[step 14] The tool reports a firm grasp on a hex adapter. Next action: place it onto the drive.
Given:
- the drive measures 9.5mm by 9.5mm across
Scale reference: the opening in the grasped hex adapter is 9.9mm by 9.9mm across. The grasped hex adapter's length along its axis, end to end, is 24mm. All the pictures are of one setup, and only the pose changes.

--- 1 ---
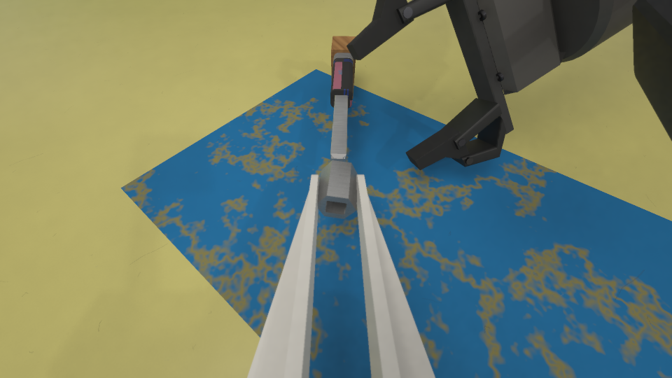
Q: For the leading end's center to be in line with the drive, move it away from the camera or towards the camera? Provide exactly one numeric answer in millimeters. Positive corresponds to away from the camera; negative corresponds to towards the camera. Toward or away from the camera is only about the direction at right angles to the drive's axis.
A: 4

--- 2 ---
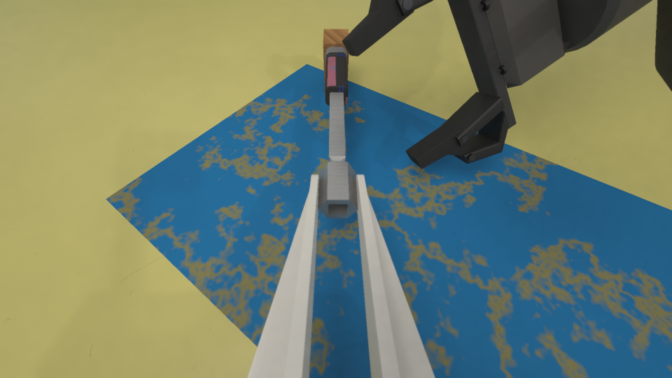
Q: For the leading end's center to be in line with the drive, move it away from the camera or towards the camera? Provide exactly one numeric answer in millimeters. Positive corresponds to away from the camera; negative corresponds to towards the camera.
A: 0

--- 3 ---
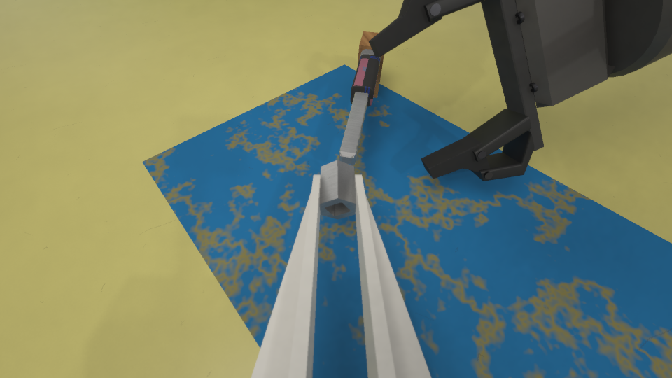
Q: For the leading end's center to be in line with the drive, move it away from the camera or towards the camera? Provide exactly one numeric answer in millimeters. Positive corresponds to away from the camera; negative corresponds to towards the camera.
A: 0

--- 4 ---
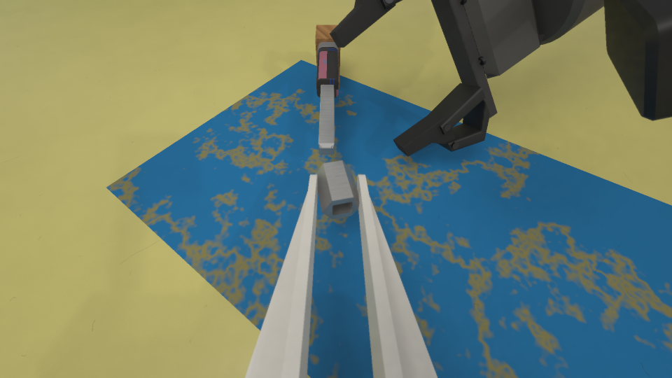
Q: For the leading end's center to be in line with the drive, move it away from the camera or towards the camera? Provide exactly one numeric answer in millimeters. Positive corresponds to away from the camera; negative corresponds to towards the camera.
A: 1

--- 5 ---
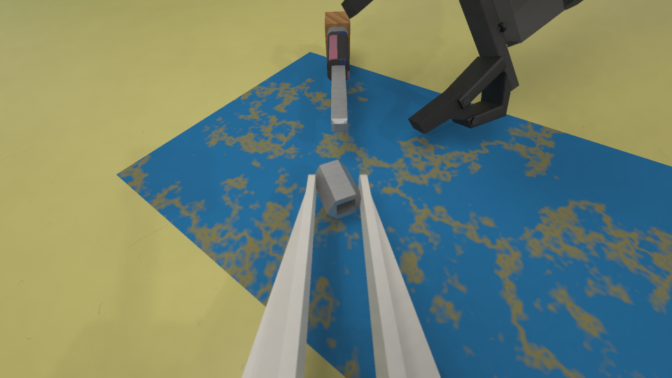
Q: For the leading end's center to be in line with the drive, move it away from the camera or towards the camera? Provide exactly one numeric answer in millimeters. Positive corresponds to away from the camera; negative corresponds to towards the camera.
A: -12

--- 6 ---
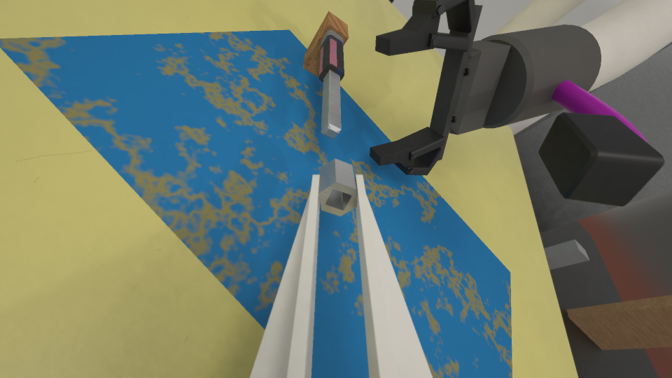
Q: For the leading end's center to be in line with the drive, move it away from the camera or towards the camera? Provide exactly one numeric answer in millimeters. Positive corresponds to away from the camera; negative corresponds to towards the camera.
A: -2

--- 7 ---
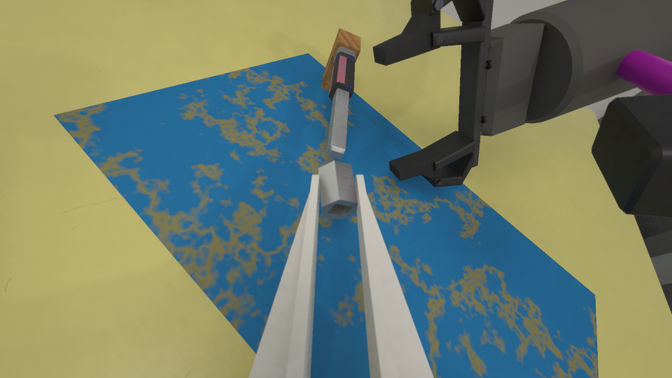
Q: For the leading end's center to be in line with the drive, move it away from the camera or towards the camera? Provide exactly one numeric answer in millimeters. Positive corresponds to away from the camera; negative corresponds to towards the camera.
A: 3
